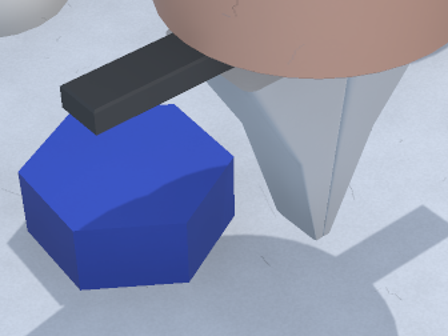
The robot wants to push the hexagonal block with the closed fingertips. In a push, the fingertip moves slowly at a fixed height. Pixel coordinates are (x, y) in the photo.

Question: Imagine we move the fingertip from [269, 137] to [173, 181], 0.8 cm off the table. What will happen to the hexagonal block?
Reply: It slides along with almost no turn.
